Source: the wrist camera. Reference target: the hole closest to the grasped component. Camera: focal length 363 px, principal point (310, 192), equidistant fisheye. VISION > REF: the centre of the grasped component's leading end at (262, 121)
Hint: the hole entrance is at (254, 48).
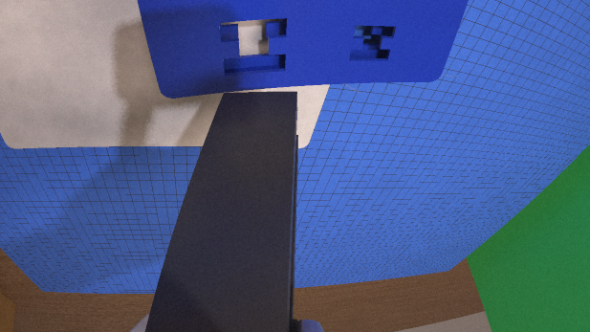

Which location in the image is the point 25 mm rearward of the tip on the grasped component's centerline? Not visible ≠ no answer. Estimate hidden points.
(256, 155)
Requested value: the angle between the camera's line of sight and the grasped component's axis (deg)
33
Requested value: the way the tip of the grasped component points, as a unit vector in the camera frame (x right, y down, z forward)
[0.00, -0.69, 0.73]
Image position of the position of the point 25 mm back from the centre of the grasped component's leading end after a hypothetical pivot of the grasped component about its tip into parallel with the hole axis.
(268, 164)
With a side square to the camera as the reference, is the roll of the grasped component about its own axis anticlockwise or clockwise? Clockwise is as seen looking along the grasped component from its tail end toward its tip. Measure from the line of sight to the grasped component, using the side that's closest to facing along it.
Anticlockwise
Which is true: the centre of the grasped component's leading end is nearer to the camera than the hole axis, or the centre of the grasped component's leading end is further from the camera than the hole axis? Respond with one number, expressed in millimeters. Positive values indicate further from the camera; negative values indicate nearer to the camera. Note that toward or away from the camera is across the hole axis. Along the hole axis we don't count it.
8.7
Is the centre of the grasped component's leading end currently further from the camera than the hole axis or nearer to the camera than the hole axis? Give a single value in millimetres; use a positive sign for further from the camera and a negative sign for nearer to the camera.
8.7
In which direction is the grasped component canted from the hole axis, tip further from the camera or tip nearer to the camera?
Further
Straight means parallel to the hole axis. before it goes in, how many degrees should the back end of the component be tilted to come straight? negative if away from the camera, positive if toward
-13°
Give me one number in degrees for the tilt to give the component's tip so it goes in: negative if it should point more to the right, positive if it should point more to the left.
+10°
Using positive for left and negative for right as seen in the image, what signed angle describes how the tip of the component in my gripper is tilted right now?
-10°
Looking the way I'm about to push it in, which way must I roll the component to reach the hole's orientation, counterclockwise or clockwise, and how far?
Clockwise, 3°.
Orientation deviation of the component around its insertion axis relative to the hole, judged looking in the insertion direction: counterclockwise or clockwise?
counterclockwise
